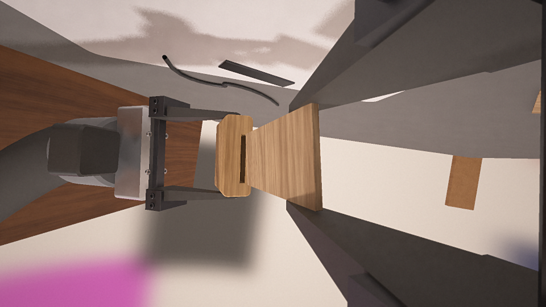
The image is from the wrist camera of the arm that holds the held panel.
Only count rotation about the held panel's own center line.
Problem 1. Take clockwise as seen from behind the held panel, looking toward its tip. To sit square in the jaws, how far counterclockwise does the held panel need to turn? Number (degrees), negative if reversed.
-4
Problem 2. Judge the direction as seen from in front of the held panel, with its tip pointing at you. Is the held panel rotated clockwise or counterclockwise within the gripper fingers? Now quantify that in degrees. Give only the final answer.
4 degrees clockwise
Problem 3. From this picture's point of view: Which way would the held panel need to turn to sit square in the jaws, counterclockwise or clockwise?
clockwise
